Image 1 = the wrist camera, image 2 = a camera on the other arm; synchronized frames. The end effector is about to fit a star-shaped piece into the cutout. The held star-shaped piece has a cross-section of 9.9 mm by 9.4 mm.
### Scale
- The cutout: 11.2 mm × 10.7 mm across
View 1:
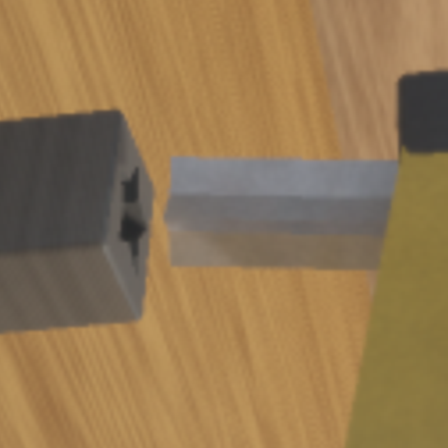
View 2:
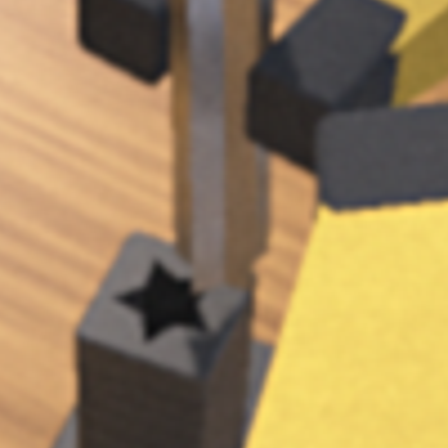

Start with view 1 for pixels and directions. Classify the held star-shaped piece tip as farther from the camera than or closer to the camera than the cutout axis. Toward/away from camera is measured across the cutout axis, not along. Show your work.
View 1: tip at (174, 208), cutout at (132, 214)
View 2: tip at (222, 263), cutout at (167, 301)
Let g be the gap along the axis, d the offset away from view 1's camera, and s the offset downward in view 1
s ≈ -0.2 mm
In view 1 it looks 4.0 mm out along the axis: 0.97 g + 0.25 d = 4.0
In view 2 it looks 5.5 mm across the axis (right is positive): -0.98 d - 0.2 s = 5.5
Solving: g = 5.6 mm, d = -5.6 mm
=> closer
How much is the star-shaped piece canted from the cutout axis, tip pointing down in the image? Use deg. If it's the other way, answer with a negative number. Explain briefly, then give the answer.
Tip at (174, 208)
10 mm back along its center line: (279, 210)
If it were straight, that would be at (278, 198)
The difference has a component of 11.9 px down in the image
At about 11.07 px/mm, that's 11.9 / 11.07 = 1.1 mm
Its tail end leans asin(1.1 / 10) = 6° that way, so its tip points up in the image
=> -6
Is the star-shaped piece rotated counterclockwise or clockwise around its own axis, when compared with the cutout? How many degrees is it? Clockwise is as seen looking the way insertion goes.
13° clockwise
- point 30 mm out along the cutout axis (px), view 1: (435, 185)
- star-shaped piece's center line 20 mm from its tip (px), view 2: (222, 119)
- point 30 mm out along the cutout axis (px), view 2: (172, 109)
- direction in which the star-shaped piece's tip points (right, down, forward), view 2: [-0.01, 0.78, 0.63]
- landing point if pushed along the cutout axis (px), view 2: (220, 295)
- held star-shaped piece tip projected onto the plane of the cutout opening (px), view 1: (117, 213)
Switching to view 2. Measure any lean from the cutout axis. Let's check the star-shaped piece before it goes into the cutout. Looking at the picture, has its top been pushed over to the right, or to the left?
Left
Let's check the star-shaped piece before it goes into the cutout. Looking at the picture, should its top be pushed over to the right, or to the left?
Right
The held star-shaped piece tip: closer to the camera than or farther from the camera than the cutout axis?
farther
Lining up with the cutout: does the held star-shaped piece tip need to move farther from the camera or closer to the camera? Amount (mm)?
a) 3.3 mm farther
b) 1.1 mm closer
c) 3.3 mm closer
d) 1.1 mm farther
b
